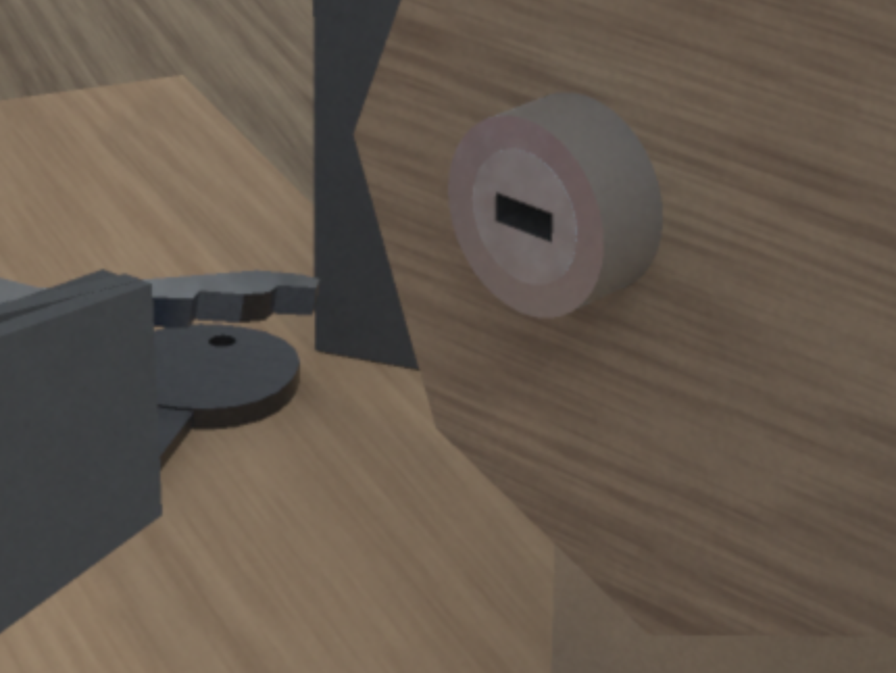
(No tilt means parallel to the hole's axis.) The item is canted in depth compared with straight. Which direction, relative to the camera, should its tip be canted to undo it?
Toward the camera

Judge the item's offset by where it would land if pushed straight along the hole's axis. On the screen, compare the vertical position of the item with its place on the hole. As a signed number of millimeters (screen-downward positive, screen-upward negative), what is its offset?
-1.2 mm

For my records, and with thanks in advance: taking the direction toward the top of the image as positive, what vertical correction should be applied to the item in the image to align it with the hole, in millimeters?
-1.2 mm

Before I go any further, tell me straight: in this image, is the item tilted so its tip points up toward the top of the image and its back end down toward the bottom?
No

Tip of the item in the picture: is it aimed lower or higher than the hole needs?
lower

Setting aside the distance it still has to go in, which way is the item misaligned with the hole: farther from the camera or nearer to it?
Nearer

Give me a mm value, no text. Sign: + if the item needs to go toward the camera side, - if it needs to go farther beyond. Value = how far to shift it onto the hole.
-2.4
